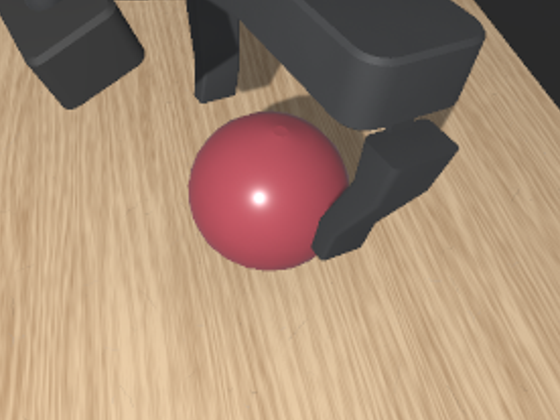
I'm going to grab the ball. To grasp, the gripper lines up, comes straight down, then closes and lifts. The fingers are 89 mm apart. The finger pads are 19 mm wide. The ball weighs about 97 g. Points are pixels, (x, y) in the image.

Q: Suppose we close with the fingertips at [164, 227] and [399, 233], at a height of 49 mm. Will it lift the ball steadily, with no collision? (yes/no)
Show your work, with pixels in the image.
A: Way in: clear.
The fingers overlap it by 6 mm from their tips.
They meet a corner or a slope.
That's too steep for friction to hold.
Answer: no
